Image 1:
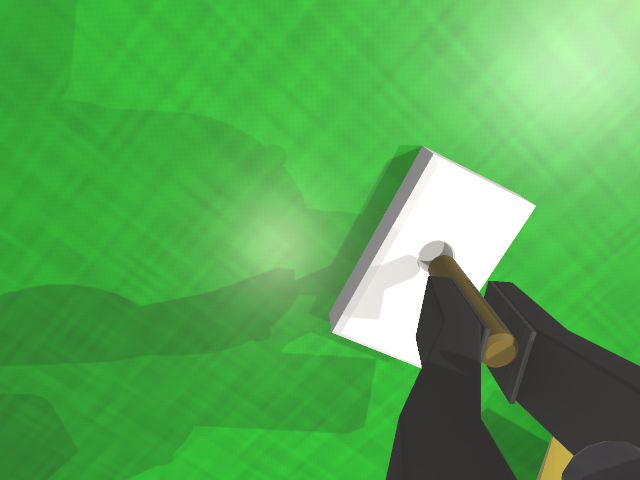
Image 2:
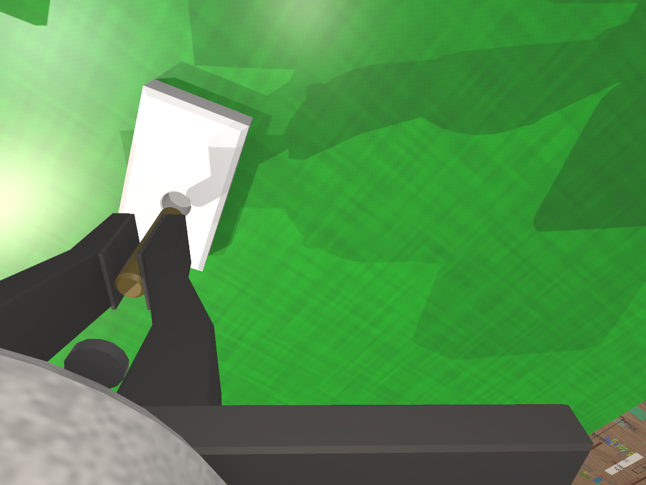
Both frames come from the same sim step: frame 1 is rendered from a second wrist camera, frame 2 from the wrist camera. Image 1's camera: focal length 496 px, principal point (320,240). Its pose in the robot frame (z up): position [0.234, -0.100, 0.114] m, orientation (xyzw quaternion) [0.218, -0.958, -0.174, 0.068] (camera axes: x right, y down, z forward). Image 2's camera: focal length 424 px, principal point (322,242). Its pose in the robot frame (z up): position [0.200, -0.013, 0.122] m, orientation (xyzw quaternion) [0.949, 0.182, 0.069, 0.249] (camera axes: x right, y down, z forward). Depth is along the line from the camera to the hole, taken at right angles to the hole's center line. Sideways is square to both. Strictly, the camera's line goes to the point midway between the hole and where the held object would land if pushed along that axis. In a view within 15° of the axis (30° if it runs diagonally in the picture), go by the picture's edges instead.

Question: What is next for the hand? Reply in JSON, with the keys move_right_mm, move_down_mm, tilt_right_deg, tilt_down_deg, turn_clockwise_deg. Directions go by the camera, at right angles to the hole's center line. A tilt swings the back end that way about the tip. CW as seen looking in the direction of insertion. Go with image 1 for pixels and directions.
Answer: {"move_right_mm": 0.5, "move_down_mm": 0.5, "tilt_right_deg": 0, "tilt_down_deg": 0, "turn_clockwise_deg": 0}
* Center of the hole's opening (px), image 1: (436,258)
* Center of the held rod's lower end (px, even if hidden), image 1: (441,267)
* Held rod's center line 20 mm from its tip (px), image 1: (472,312)
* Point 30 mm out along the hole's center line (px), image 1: (483,326)
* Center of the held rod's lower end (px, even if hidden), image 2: (172,216)
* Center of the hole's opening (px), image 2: (176,205)
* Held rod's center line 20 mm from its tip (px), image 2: (149,255)
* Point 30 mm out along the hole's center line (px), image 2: (140,262)
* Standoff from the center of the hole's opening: 6 mm
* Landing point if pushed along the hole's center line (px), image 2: (178,206)
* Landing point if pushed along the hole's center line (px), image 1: (434,255)
